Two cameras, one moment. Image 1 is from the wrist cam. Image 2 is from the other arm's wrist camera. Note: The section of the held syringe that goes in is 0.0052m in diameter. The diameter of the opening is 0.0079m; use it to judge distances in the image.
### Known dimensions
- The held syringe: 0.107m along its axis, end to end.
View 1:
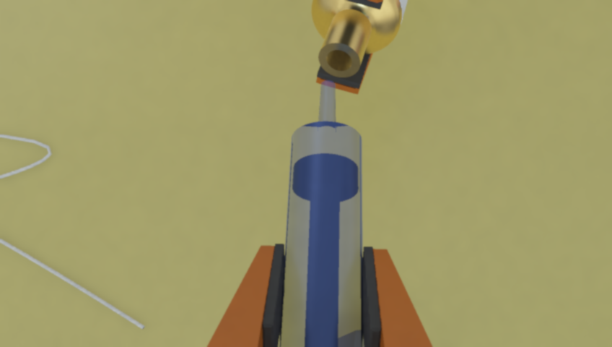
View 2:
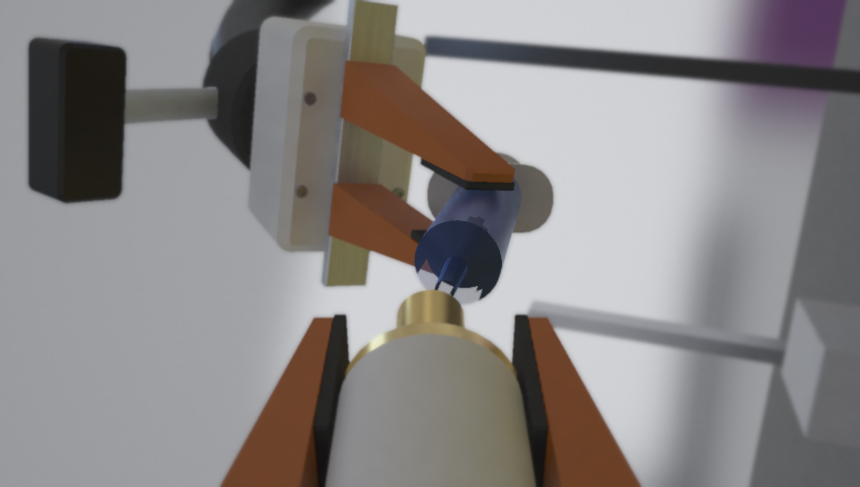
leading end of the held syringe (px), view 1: (328, 84)
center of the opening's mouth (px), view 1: (339, 60)
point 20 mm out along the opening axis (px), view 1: (322, 106)
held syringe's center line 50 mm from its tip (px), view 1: (323, 246)
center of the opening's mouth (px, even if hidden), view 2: (430, 318)
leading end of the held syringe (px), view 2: (444, 290)
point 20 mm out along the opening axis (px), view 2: (430, 263)
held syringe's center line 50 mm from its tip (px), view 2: (474, 229)
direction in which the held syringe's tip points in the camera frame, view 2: [-0.17, 0.25, -0.95]
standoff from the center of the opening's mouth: 8 mm
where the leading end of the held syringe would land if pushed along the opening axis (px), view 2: (445, 314)
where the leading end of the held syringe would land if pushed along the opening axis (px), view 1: (334, 66)
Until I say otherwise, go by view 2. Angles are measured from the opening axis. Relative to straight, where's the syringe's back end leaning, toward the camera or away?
It's leaning away from the camera.
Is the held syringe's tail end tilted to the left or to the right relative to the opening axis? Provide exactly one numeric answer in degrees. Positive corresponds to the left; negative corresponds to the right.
-9.4
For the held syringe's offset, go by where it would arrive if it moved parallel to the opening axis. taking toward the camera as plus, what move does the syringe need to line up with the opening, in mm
-1 mm
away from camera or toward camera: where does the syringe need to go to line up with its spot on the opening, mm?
away from camera, 1 mm
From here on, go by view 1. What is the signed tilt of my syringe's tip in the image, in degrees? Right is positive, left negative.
-15.2°
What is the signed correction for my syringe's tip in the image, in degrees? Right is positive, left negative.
15.2°
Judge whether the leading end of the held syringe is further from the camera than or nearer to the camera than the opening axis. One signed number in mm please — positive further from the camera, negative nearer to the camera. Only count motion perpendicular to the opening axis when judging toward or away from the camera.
3
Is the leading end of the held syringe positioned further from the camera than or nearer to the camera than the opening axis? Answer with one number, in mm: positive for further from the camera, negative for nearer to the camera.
3
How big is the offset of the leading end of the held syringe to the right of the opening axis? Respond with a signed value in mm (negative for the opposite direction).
-1
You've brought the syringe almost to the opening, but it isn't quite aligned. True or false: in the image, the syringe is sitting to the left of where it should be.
True
